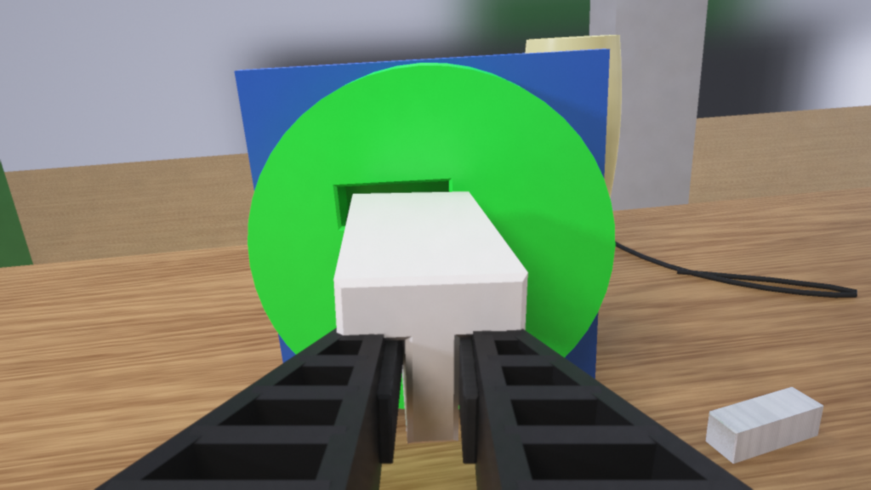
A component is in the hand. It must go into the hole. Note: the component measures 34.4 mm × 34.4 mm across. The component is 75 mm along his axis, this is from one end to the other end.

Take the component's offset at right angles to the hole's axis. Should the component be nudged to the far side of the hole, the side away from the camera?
Yes

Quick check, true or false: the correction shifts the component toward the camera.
False

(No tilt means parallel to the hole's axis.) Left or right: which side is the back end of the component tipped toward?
Right

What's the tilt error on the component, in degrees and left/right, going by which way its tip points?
4.7° left

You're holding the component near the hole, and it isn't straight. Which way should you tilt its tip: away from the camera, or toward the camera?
toward

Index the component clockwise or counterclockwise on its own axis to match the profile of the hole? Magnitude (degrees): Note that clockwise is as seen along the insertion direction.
Counterclockwise, 3.2°

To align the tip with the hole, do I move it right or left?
Left

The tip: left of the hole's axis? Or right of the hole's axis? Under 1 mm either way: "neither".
Right
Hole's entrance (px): [397, 237]
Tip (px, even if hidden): [411, 247]
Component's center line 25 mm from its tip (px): [416, 274]
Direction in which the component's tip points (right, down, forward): [-0.09, -0.29, 0.95]
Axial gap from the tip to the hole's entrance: 9.3 mm
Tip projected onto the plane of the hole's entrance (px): [413, 237]
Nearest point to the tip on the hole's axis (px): [395, 247]
